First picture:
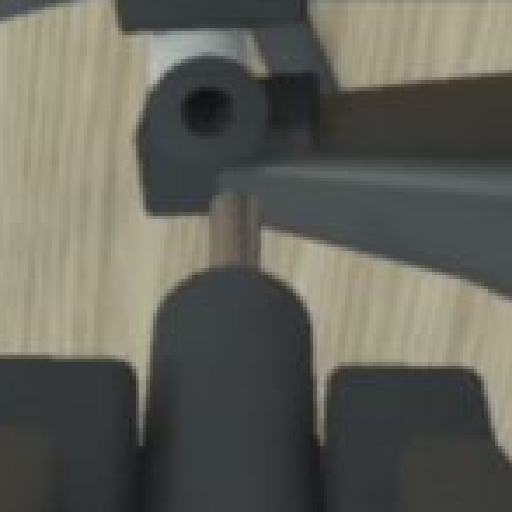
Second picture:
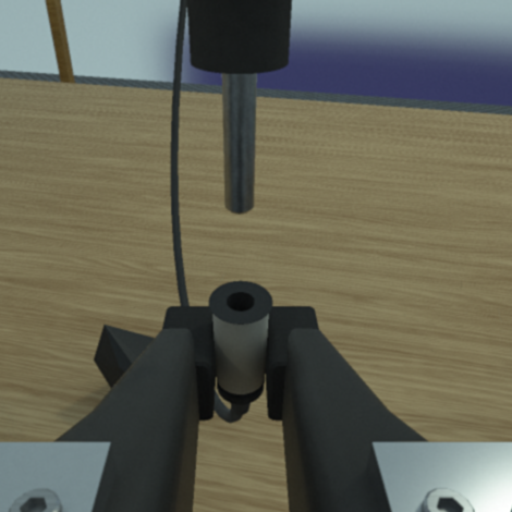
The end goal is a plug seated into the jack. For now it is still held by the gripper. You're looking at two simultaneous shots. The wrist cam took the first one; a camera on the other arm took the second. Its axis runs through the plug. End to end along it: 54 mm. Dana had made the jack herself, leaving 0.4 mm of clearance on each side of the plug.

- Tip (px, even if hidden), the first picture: (235, 209)
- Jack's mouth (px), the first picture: (207, 112)
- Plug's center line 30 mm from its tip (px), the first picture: (230, 441)
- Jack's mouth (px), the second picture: (240, 301)
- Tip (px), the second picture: (239, 209)
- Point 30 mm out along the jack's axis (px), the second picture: (241, 117)
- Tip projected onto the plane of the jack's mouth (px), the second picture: (239, 305)
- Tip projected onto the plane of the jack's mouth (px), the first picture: (219, 113)
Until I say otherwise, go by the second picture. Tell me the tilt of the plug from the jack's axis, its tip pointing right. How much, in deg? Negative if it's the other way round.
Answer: 0
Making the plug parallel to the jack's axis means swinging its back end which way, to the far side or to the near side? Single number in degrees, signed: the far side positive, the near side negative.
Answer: -5
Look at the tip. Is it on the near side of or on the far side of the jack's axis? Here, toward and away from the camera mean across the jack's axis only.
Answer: Near side
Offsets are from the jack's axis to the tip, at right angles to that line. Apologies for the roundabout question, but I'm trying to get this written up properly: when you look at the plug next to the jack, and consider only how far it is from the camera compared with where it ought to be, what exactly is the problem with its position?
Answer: It's too close to the camera
